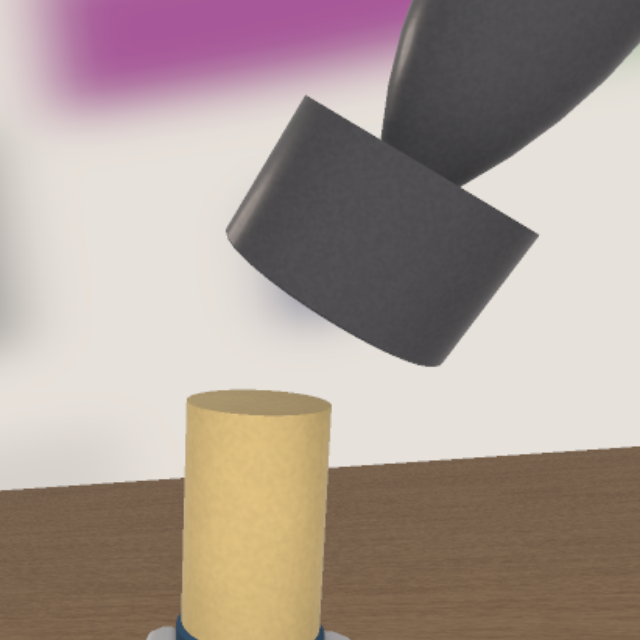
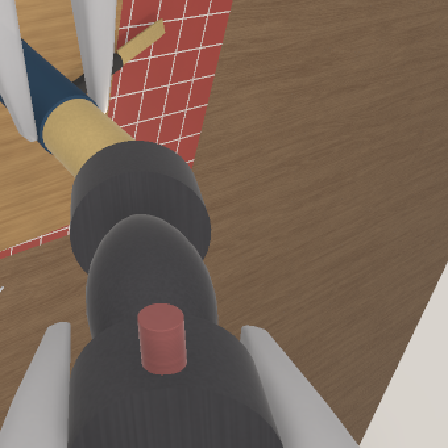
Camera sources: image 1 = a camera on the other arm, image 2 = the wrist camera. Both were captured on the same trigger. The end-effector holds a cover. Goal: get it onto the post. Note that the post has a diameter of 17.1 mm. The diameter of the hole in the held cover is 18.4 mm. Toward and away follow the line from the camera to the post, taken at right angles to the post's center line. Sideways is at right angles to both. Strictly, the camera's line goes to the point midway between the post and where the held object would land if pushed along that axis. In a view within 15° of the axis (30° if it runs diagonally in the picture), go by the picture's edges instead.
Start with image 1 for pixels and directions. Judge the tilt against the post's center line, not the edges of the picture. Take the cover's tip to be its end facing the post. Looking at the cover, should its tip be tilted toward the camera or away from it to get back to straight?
toward
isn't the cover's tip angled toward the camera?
no
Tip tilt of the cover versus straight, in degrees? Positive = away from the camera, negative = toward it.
+10°
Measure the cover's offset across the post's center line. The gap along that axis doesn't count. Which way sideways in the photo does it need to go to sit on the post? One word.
left
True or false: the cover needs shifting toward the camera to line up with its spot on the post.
False
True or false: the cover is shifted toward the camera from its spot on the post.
True
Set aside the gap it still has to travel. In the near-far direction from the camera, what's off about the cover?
It's too near the camera.
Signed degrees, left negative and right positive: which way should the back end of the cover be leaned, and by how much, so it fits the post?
-30°
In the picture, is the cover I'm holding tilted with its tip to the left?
Yes
